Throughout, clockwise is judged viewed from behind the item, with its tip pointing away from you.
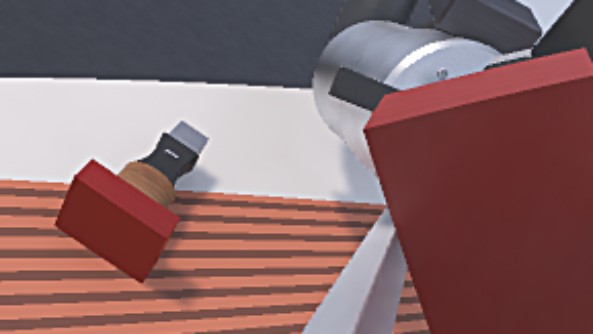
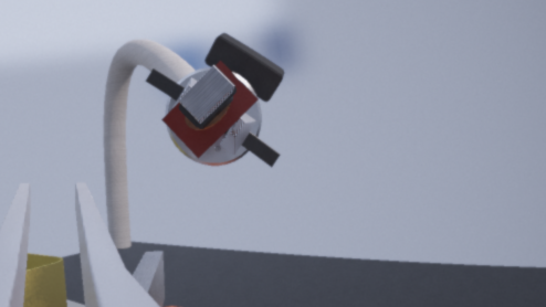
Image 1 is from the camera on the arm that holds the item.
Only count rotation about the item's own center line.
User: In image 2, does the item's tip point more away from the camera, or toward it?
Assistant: Toward
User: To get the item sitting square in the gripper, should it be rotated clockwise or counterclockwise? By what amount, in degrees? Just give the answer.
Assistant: 13° clockwise
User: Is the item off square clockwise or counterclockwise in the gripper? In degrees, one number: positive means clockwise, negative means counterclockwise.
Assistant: -13
